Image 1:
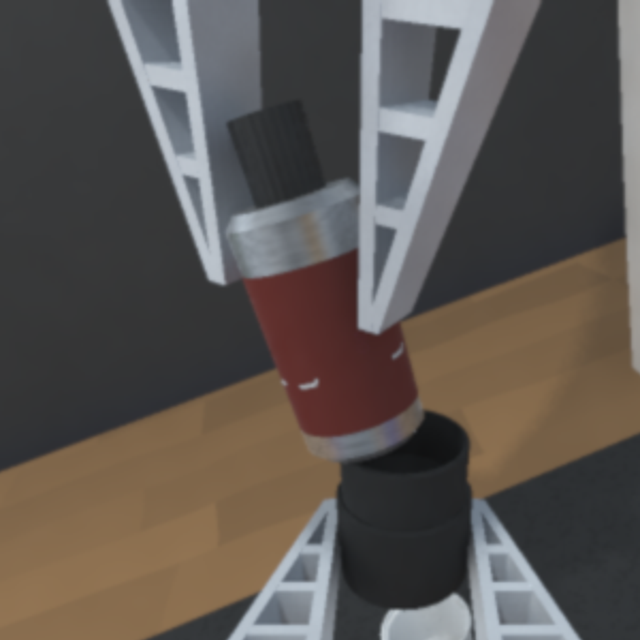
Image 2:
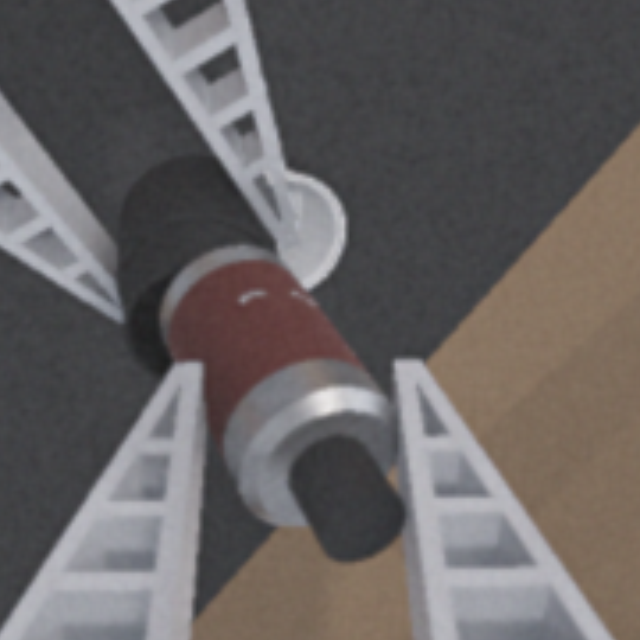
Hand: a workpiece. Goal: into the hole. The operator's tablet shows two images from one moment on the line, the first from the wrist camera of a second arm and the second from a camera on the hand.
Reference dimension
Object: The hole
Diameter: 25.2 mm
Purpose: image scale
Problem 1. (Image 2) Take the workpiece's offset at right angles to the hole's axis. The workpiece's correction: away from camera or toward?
Away from the camera.
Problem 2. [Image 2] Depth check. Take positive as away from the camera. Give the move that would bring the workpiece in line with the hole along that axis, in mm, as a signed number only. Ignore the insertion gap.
+6.8
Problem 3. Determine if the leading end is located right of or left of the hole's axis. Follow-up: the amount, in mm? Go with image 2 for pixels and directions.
Right, 4.6 mm
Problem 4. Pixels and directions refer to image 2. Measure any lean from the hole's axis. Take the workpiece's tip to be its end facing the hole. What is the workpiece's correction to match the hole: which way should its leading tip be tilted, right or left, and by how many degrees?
Right, 15 degrees
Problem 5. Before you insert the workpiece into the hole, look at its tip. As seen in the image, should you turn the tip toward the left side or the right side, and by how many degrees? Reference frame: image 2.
The right side, 15 degrees
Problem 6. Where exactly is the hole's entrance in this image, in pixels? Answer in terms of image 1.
(404, 438)
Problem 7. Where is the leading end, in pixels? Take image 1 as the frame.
(367, 436)
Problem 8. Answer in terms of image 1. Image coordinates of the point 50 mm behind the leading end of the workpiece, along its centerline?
(278, 157)
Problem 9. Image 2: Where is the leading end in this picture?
(227, 304)
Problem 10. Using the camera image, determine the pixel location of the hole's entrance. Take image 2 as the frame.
(201, 329)
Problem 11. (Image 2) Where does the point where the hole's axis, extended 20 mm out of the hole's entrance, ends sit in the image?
(205, 403)
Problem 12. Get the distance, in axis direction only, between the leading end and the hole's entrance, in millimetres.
2.9 mm
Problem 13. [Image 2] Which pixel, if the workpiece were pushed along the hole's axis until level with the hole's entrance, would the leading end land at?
(226, 295)
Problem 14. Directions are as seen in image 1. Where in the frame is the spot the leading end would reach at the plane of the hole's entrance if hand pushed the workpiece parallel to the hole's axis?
(368, 448)
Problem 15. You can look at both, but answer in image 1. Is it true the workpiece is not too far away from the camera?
Yes
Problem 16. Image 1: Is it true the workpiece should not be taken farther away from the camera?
No
